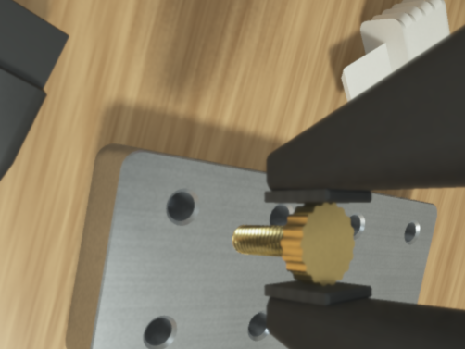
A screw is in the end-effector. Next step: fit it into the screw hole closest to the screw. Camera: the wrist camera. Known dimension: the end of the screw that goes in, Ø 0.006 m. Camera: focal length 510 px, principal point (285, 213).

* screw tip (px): (242, 239)
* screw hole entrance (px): (183, 207)
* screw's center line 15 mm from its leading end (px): (296, 242)
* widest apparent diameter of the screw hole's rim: 30 px
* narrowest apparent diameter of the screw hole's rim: 26 px
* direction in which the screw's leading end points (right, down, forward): [-0.71, 0.00, 0.71]
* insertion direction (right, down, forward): [-0.64, -0.20, 0.74]
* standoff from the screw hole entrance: 25.9 mm
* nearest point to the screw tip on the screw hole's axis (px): (246, 230)
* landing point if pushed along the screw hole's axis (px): (180, 214)

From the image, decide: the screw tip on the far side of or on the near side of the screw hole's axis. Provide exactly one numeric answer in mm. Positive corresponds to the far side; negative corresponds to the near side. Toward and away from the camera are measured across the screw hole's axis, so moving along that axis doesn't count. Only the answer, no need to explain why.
-0.1

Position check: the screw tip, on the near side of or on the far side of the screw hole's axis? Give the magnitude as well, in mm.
0.1 mm to the near side

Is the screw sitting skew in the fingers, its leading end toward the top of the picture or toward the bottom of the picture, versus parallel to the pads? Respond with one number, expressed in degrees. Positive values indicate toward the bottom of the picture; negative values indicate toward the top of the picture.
0

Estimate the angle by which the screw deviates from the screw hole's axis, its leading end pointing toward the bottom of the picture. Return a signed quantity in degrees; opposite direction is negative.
12

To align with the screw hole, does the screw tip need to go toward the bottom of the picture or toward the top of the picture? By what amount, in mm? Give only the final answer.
1.8 mm up

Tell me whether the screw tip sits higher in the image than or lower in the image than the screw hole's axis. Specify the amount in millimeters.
1.8 mm lower
